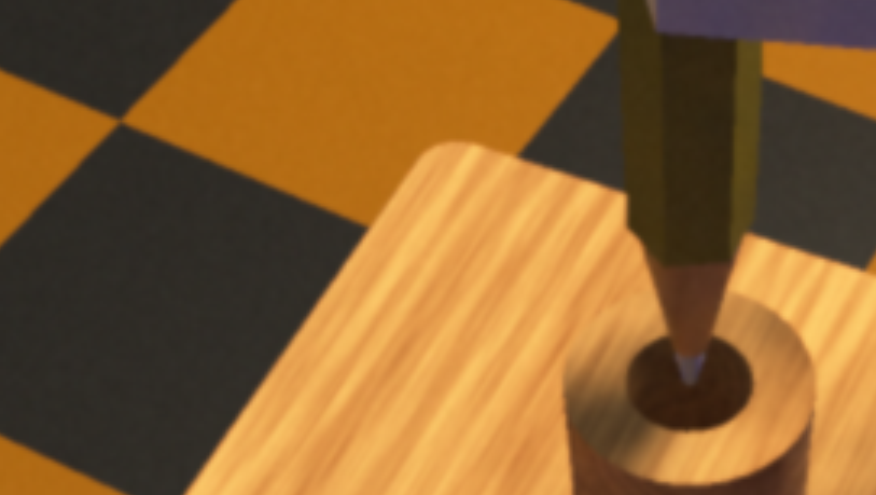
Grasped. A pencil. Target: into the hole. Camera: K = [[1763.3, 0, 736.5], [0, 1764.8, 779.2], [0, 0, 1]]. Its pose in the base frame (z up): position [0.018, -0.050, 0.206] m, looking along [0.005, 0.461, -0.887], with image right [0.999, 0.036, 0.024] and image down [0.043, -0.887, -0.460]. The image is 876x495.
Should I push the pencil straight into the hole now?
Yes. It's lined up and straight, so slide it straight in.
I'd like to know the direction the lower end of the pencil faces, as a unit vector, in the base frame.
[0.00, 0.00, -1.00]
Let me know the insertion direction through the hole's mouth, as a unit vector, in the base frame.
[0.00, 0.00, -1.00]
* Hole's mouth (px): (689, 381)
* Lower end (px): (690, 380)
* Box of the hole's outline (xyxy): [625, 331, 754, 432]
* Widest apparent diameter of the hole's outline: 129 px
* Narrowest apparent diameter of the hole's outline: 101 px
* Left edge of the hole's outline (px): (625, 380)
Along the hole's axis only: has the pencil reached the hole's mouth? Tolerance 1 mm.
Yes
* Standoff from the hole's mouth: 0 mm
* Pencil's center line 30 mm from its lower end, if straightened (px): (690, 125)
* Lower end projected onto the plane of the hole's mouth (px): (690, 381)
